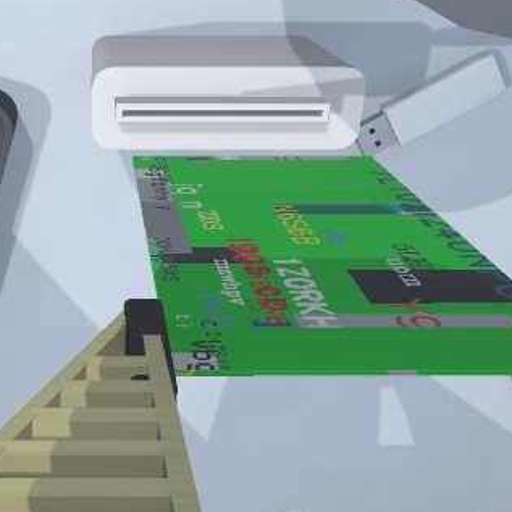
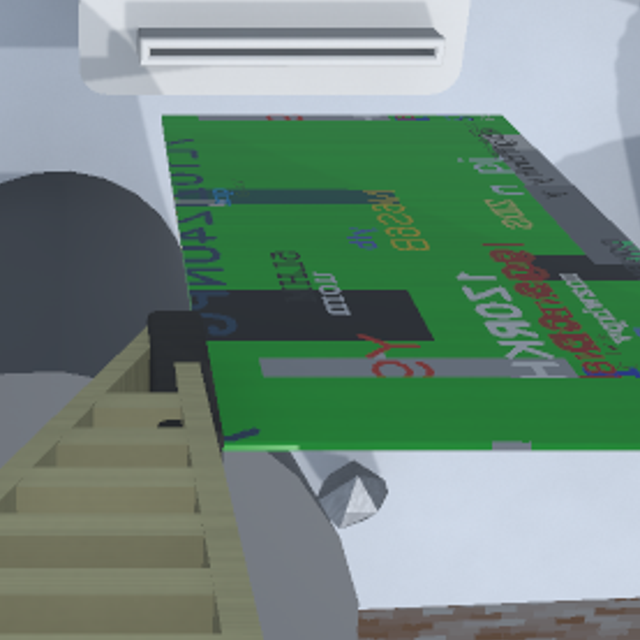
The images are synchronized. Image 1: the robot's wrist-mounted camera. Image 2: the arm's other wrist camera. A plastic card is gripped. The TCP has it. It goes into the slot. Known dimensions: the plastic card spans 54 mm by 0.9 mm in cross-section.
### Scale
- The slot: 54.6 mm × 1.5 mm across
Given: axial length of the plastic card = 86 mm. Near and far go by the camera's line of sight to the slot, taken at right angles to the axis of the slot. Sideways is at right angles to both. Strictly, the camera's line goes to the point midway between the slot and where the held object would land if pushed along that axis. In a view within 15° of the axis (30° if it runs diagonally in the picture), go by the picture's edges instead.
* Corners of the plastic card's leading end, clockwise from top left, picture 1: (138, 155), (364, 155), (363, 159), (138, 159)
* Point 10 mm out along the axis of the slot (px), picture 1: (229, 123)
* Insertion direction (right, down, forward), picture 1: [0.00, -0.39, 0.92]

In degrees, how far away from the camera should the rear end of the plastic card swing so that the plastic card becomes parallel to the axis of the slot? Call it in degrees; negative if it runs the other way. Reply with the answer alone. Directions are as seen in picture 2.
-0.4

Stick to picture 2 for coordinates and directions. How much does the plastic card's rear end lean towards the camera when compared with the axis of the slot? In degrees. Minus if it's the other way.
-0.4
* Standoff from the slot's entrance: 38.1 mm
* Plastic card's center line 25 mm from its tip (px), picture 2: (366, 177)
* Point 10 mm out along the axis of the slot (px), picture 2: (301, 67)
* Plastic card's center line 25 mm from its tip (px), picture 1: (276, 196)
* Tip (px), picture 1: (251, 157)
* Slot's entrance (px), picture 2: (292, 52)
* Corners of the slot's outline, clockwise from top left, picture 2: (154, 48), (431, 48), (430, 56), (154, 56)
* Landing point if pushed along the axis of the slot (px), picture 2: (291, 52)
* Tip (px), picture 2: (331, 117)
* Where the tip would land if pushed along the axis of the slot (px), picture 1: (223, 113)
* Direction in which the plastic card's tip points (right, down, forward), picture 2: [0.00, -0.40, 0.92]
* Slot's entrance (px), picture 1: (223, 113)

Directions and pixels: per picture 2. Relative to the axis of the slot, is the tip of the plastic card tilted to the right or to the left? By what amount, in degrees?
0.4° right

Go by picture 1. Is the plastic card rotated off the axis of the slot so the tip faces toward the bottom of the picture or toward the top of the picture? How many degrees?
0.5° down

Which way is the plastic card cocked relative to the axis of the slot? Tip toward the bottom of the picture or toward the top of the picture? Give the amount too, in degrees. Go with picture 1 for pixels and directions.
0.5° down
